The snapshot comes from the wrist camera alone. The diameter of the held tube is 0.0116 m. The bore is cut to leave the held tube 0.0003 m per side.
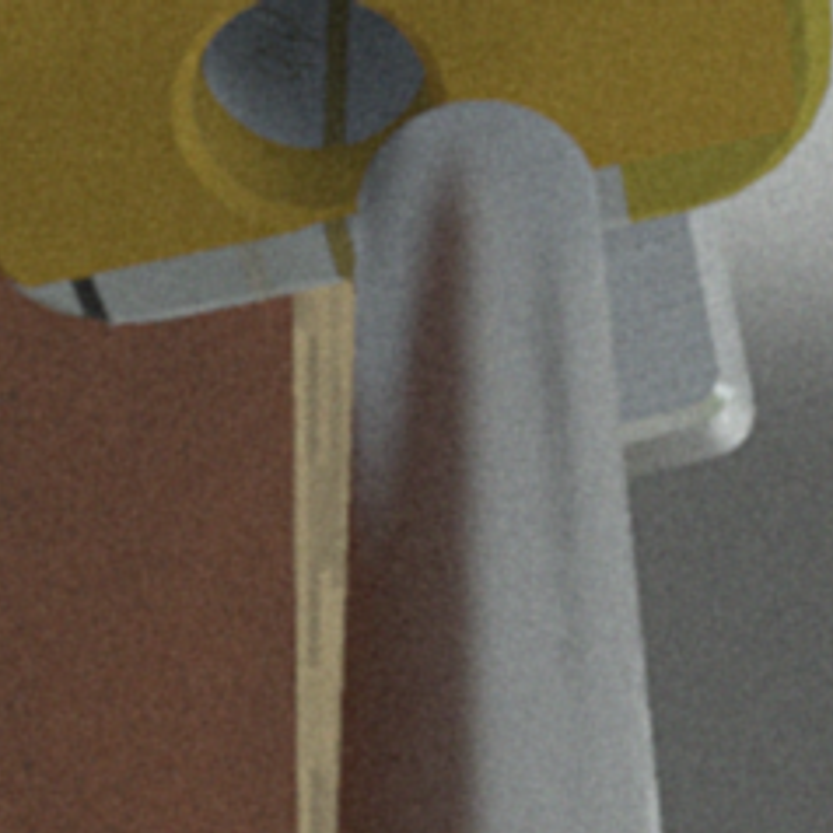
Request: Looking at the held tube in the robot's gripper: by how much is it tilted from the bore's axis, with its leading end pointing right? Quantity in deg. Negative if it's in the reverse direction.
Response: +1

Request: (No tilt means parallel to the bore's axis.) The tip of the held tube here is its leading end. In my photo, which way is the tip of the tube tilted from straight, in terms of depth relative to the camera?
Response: Away from the camera

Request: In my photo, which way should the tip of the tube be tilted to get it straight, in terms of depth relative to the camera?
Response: Toward the camera

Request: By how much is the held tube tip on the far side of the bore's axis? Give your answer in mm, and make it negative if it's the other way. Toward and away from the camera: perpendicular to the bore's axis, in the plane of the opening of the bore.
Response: -0.7

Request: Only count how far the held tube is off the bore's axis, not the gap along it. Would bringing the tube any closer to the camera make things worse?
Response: Yes

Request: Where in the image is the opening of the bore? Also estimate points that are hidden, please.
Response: (310, 116)

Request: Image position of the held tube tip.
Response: (477, 214)

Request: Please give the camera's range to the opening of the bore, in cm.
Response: 11.8 cm

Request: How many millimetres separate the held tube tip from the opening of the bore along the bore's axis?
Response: 9.4 mm

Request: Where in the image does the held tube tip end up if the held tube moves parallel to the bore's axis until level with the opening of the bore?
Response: (473, 102)

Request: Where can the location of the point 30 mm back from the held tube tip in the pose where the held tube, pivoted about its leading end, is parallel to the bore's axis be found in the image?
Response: (495, 668)

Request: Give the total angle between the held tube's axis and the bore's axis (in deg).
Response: 4 deg
